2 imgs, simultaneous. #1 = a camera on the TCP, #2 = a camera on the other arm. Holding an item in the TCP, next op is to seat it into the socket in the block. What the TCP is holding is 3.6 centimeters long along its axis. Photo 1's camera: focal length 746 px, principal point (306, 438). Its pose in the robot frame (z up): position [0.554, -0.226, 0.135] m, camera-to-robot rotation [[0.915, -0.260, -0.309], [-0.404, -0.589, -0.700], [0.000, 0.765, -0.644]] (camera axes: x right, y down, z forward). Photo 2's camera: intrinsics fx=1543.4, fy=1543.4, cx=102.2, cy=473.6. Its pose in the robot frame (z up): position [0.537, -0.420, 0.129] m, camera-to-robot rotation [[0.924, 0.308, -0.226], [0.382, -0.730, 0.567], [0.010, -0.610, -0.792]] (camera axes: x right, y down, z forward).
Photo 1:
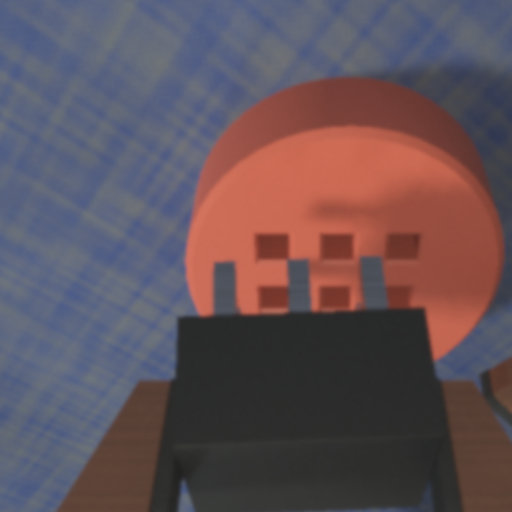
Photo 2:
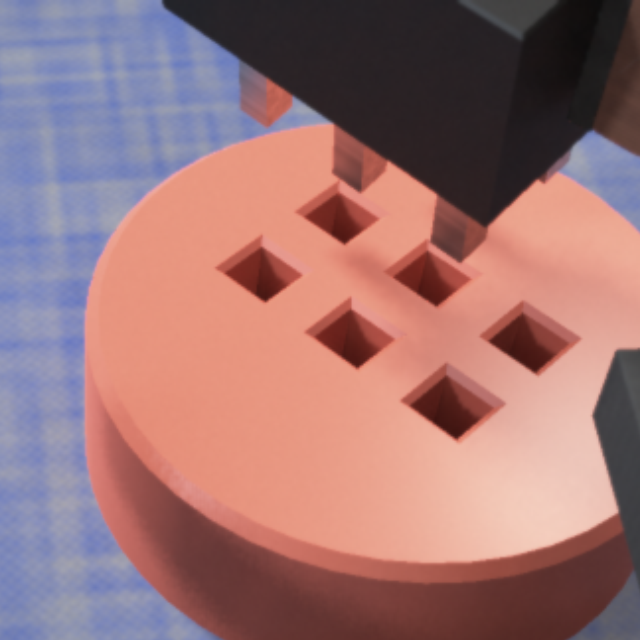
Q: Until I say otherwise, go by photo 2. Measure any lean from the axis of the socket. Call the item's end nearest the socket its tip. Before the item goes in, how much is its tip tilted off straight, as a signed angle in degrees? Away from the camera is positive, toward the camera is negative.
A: +12°

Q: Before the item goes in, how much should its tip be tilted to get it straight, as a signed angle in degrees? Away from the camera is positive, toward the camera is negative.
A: -12°

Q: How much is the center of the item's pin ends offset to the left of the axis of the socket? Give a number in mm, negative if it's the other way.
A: 2.9

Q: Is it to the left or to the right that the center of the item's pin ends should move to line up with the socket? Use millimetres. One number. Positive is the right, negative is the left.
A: 2.9
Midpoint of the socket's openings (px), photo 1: (337, 275)
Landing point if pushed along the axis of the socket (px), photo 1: (298, 245)

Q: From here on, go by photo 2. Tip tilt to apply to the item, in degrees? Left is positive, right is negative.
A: +4°

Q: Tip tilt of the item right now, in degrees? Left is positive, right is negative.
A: -4°
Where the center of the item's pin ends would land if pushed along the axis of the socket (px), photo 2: (380, 231)
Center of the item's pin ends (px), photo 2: (400, 134)
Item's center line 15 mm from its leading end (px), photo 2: (412, 23)
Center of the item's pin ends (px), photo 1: (297, 289)
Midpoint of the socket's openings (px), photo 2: (395, 302)
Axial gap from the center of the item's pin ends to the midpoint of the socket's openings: 12.7 mm
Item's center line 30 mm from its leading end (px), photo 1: (306, 442)

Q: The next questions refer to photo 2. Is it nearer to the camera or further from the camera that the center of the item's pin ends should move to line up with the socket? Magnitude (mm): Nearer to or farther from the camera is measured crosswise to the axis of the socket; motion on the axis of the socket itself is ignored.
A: Nearer, 9.6 mm

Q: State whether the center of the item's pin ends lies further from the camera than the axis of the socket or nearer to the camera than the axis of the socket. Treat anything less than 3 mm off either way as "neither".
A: Further

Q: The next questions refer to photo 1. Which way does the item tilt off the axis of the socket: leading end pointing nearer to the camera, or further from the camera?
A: Nearer

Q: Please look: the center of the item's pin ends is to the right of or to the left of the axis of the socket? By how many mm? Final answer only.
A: Left, 7.3 mm
